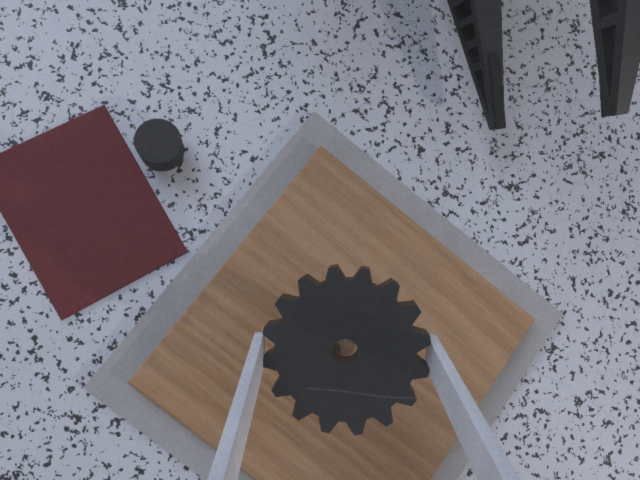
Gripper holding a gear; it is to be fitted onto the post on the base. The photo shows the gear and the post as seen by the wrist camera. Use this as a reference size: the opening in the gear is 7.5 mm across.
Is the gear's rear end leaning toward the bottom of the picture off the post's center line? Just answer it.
Yes
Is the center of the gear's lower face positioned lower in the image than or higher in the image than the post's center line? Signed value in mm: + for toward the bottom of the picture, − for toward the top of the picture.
-0.8
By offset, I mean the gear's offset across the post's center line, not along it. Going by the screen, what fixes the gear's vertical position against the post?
Bring it lower
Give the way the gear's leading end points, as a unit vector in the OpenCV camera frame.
[0.07, -0.04, 1.00]
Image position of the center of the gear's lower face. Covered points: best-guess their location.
x=346, y=344
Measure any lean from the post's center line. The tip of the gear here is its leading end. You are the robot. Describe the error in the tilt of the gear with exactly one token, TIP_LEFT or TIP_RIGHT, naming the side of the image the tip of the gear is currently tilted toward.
TIP_RIGHT
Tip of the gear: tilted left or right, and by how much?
Right by 14°
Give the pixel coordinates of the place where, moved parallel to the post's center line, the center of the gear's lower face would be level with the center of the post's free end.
x=338, y=341
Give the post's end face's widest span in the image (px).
22 px
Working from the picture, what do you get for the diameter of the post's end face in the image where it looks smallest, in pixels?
21 px
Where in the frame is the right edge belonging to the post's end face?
x=355, y=343
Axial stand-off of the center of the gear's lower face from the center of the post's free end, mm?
Hard to tell when looking along the axis: about 0 to 16 mm. A side view would help.
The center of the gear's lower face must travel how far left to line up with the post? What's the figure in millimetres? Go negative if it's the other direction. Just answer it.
-2.0
